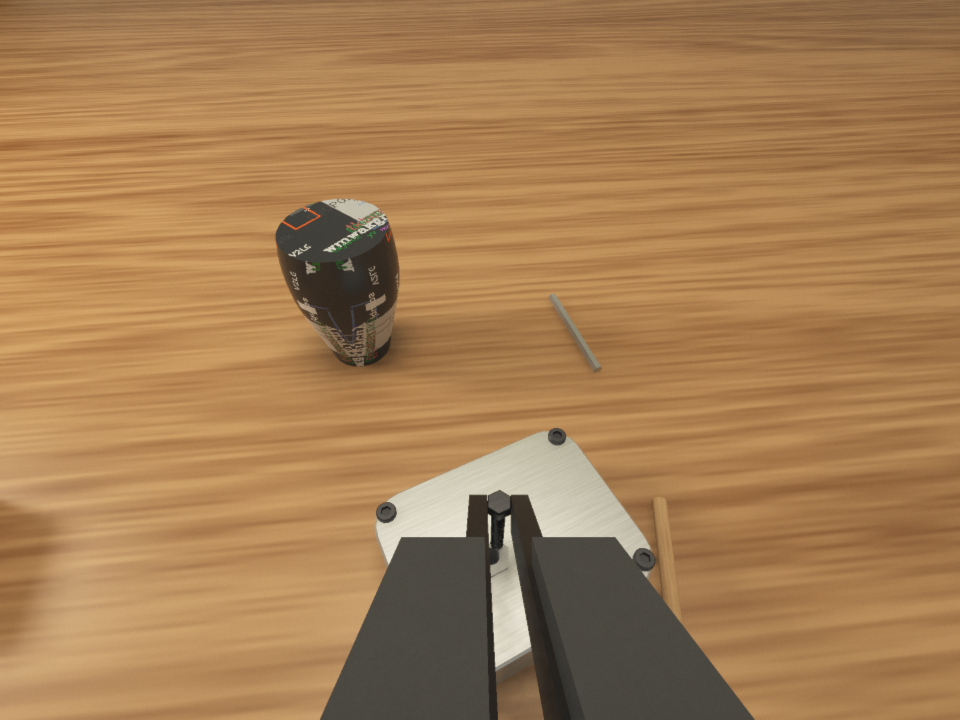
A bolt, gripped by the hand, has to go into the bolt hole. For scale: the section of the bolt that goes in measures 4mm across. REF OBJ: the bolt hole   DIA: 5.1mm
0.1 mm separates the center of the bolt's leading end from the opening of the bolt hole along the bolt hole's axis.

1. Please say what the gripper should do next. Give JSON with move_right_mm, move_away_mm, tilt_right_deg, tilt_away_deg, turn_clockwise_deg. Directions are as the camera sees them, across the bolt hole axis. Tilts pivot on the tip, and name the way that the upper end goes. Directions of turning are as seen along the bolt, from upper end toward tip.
{"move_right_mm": -1.4, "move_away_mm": -3.6, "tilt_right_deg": 0, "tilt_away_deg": 0, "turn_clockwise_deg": 0}
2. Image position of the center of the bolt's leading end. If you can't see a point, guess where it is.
[496, 543]
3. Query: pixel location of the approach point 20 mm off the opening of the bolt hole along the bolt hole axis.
[492, 527]
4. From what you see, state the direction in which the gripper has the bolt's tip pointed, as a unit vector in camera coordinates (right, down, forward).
[0.00, 0.67, 0.75]
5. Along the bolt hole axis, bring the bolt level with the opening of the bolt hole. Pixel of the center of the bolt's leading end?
[496, 544]
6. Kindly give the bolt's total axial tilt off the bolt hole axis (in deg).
0°
